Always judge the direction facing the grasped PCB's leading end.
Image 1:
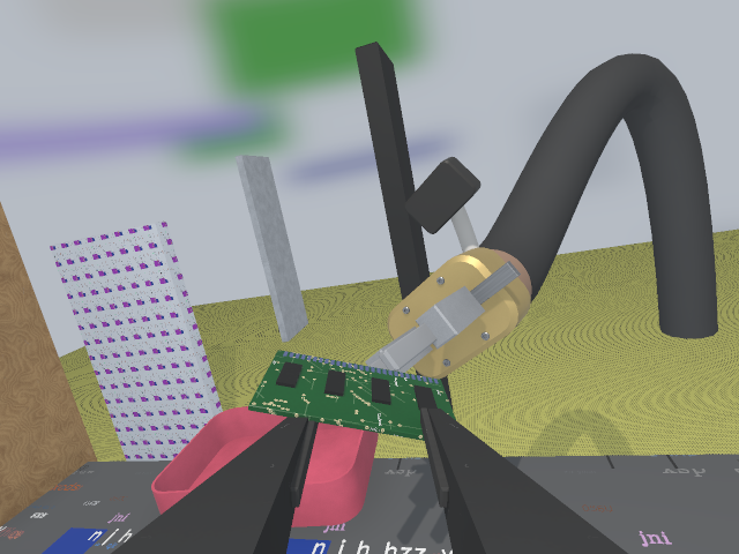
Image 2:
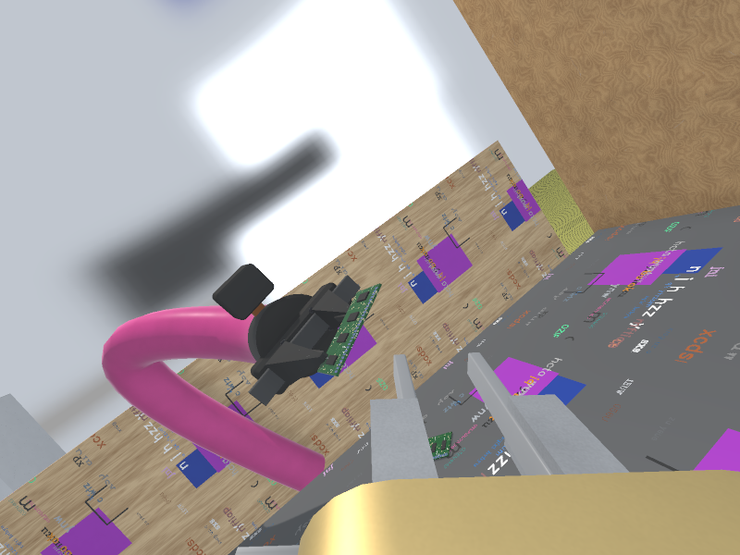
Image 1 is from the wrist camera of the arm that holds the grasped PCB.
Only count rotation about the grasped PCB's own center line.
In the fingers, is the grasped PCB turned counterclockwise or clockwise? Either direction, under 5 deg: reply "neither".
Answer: Counterclockwise
